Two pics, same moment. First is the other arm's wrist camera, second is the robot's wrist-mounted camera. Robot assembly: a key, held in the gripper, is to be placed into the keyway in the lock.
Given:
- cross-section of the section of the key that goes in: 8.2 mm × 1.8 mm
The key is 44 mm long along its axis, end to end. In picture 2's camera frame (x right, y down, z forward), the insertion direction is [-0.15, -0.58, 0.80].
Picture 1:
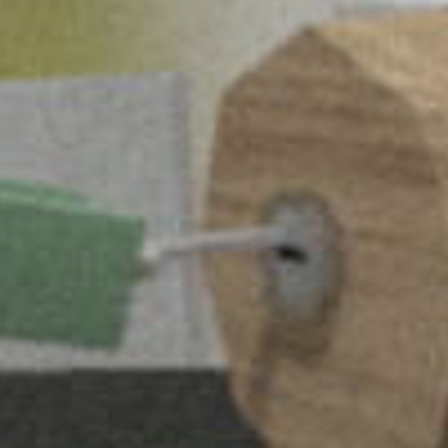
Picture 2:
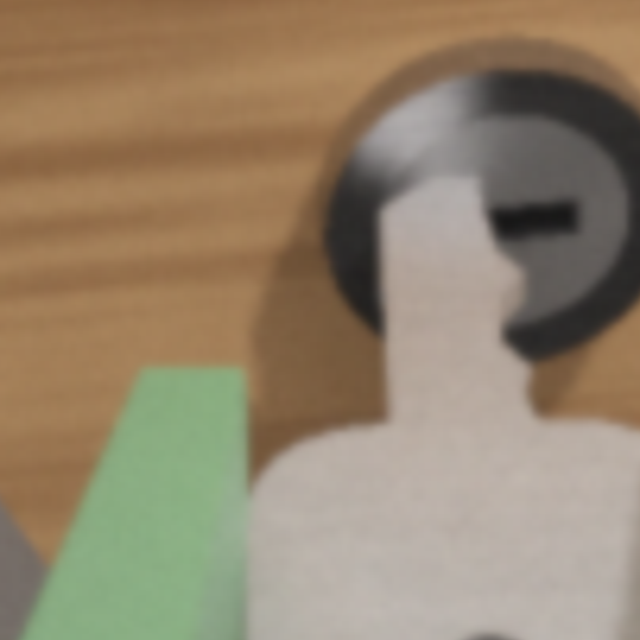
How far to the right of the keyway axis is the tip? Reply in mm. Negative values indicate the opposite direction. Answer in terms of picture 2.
-2

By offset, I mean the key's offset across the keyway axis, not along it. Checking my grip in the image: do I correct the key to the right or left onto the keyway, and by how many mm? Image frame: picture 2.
Right, 2 mm

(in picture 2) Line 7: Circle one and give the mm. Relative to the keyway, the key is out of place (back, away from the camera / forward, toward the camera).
Forward, toward the camera, 3 mm

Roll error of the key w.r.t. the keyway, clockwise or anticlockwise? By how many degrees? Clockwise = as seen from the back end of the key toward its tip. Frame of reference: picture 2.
clockwise, 1°

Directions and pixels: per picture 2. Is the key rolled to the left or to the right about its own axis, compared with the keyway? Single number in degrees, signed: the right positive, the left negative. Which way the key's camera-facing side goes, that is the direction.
+1
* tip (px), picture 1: [279, 235]
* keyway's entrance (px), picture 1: [291, 254]
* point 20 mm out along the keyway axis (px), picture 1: [179, 273]
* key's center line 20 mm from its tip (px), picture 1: [161, 252]
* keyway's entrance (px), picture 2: [503, 223]
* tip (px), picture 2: [454, 191]
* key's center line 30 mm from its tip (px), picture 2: [479, 542]
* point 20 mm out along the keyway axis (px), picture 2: [565, 441]
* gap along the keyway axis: 0 mm
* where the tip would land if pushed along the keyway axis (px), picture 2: [453, 188]
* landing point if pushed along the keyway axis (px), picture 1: [281, 234]
